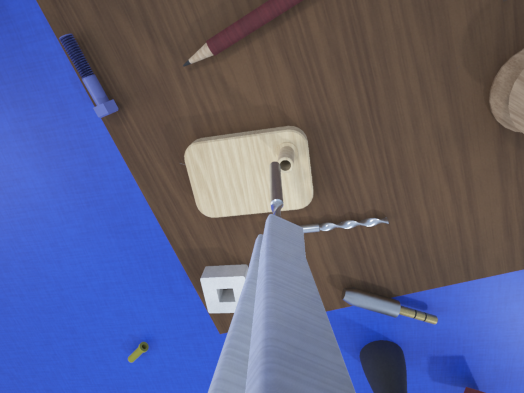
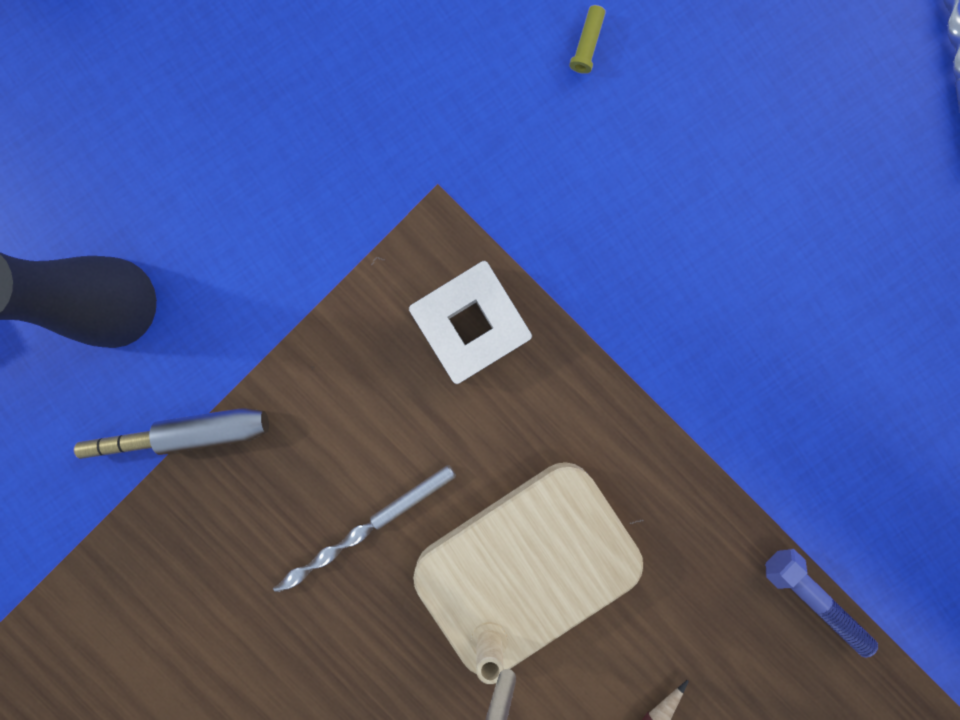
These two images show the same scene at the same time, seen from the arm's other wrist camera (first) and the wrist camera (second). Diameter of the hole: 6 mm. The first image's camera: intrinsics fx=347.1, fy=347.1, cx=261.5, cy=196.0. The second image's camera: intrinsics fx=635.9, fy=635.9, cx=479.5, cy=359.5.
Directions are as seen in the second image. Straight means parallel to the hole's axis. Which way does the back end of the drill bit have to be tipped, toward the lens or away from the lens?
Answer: Away from the lens
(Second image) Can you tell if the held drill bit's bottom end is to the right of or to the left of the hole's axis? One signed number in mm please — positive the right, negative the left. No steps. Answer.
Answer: 5
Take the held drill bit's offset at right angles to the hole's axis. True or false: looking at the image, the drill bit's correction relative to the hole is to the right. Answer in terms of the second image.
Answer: False
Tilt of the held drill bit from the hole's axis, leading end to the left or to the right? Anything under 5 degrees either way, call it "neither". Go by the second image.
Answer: Right
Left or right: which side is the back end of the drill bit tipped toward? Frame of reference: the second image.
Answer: Left
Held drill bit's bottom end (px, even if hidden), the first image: (274, 165)
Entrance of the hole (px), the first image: (285, 165)
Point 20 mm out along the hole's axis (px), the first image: (283, 179)
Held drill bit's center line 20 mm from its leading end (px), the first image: (275, 186)
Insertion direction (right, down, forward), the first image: [0.10, -0.41, 0.90]
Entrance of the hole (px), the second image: (490, 671)
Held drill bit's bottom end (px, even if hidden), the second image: (507, 677)
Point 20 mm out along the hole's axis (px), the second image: (491, 705)
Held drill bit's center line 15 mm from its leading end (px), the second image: (502, 698)
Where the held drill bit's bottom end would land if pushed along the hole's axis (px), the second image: (506, 669)
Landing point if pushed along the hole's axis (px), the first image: (275, 162)
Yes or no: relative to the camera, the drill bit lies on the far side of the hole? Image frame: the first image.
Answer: No
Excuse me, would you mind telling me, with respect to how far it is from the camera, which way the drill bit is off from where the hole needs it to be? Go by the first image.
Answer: Too near the camera
